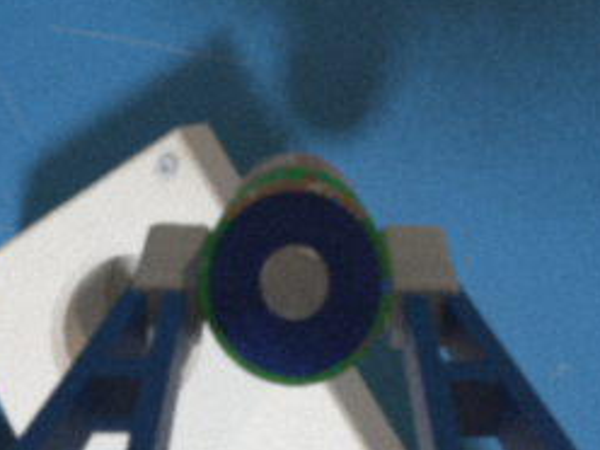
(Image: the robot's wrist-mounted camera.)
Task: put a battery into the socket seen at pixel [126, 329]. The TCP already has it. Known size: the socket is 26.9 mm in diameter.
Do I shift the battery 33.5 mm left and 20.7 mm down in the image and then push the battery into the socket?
No. Tilt the battery's rear end 4 degrees left, pivoting on its tip. Then make that move, and guide it straight in.
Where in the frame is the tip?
[295, 221]
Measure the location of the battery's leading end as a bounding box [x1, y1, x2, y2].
[228, 152, 362, 293]
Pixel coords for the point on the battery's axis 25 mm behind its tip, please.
[295, 246]
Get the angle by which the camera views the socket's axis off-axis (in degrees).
20
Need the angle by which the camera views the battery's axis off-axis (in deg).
9
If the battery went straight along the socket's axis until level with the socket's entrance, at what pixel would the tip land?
[296, 218]
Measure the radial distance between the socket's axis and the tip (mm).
39.4
